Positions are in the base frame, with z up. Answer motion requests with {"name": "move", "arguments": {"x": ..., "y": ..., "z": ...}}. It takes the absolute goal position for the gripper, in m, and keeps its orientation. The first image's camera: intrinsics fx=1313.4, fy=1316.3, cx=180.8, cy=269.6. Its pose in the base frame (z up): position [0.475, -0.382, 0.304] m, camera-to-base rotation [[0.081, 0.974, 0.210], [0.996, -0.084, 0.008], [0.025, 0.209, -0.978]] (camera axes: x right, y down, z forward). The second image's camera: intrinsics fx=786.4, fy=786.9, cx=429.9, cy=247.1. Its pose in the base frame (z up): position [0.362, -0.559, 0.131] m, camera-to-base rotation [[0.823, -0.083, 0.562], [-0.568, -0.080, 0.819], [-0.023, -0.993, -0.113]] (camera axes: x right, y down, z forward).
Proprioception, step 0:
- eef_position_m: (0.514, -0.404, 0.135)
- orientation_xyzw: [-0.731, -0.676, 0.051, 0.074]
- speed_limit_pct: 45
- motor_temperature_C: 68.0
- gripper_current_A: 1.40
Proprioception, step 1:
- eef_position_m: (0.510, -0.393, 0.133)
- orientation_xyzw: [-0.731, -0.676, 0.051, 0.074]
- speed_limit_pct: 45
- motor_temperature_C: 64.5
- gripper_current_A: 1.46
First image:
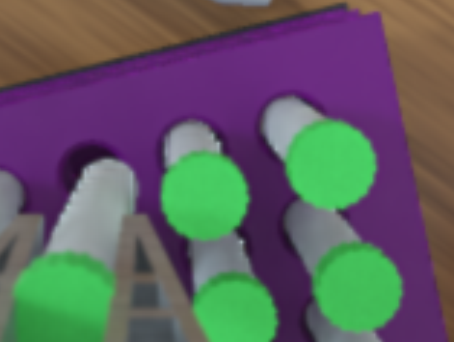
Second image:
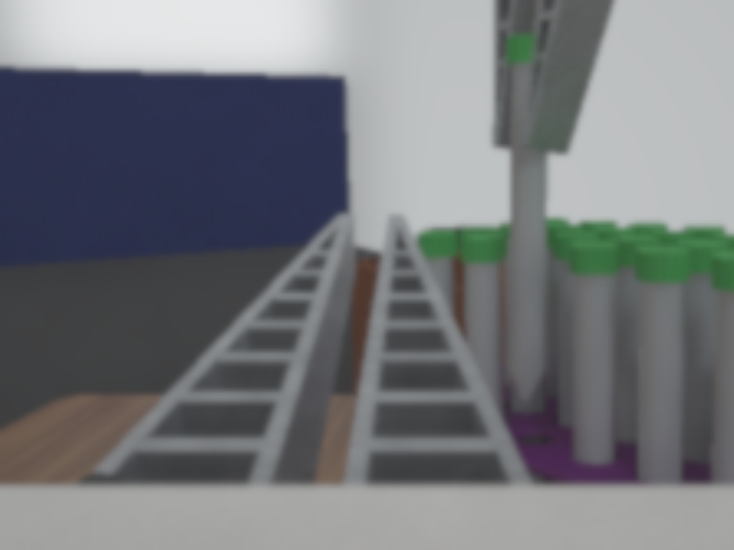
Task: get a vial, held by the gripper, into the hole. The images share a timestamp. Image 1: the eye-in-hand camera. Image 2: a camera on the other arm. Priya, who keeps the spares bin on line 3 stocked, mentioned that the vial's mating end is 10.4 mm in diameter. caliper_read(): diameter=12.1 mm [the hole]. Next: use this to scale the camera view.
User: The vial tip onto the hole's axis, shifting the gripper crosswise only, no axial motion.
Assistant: {"name": "move", "arguments": {"x": 0.510, "y": -0.397, "z": 0.133}}
